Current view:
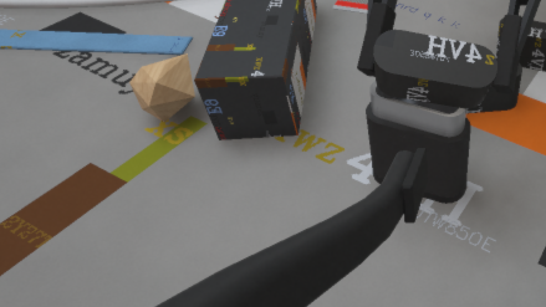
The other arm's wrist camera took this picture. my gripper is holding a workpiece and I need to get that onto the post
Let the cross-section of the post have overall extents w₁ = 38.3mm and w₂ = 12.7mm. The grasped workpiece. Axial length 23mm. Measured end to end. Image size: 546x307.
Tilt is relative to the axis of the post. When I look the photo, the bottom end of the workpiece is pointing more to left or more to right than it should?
left
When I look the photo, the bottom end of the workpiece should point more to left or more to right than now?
right
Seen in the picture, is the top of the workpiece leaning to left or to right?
right
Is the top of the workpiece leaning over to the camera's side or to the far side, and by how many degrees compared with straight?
To the camera's side, 29 degrees.
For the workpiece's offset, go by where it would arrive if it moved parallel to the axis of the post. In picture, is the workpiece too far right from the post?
Yes
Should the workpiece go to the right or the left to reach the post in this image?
The left
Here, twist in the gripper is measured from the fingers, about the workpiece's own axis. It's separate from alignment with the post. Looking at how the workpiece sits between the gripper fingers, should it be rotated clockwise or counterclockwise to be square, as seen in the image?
Clockwise
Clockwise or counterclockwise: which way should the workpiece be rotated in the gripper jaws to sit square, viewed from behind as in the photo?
Clockwise
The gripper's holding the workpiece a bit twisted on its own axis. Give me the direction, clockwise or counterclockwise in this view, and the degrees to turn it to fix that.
Clockwise, 6°
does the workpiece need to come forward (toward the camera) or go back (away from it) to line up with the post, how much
forward, 1 mm
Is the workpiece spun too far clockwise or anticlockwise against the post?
anticlockwise
